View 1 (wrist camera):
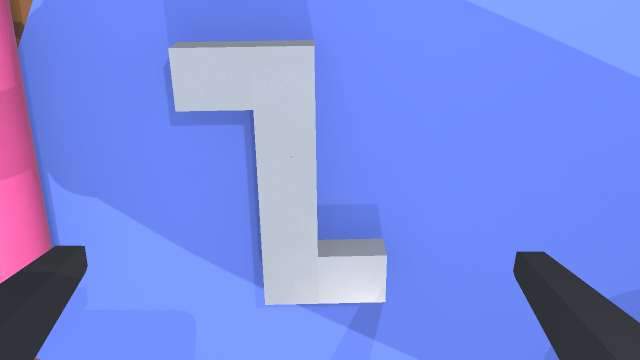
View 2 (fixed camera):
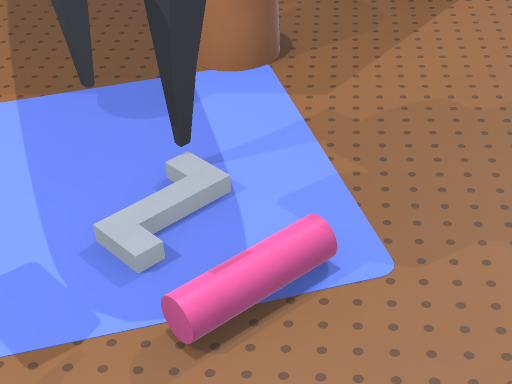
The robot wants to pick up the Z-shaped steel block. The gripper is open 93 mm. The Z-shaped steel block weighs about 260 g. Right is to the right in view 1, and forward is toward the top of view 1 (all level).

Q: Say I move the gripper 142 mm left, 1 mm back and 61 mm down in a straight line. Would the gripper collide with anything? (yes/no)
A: yes
